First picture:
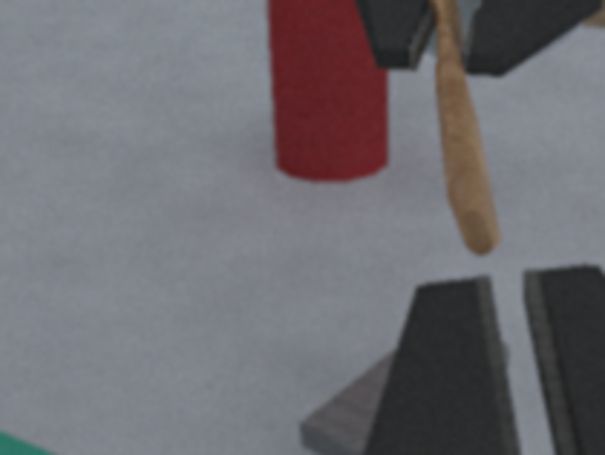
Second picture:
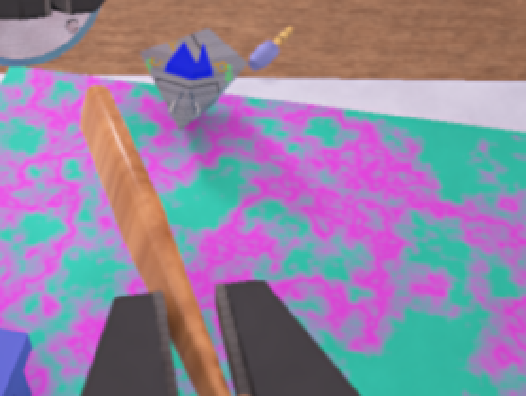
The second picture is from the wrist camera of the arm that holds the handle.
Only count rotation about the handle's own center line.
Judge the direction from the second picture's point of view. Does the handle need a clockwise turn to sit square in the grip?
no

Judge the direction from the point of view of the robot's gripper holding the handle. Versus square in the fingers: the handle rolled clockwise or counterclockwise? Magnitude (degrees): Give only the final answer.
clockwise, 20 degrees

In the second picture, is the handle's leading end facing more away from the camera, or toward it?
away

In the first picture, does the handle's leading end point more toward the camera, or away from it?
toward
